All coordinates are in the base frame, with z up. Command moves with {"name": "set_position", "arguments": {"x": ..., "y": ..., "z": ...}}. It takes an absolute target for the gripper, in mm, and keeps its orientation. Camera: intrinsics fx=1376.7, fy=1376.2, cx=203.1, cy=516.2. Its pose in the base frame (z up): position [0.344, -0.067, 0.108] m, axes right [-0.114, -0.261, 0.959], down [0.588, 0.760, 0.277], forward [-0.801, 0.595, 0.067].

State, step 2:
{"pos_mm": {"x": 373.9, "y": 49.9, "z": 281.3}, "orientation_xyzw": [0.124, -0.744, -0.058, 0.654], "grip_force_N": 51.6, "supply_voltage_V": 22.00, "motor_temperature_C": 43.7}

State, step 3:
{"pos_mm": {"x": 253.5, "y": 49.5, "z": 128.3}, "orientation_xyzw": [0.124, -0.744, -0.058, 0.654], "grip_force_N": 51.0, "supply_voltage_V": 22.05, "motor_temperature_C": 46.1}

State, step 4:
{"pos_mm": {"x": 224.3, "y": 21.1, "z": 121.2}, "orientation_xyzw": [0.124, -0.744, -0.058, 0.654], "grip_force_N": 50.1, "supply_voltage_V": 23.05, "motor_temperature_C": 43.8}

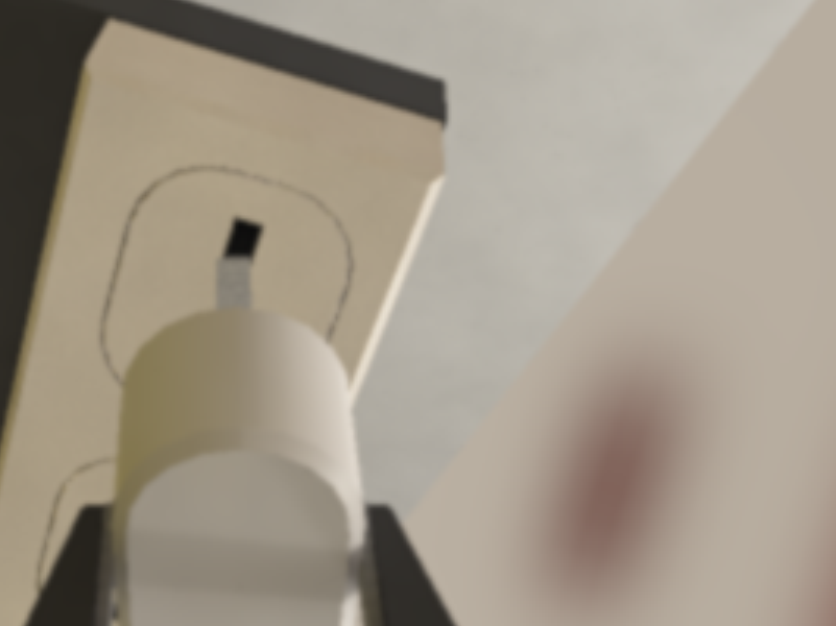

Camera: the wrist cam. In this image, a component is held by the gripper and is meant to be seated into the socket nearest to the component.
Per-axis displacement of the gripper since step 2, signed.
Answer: {"x": -149.6, "y": -28.8, "z": -160.1}
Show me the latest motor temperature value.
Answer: 43.8 C
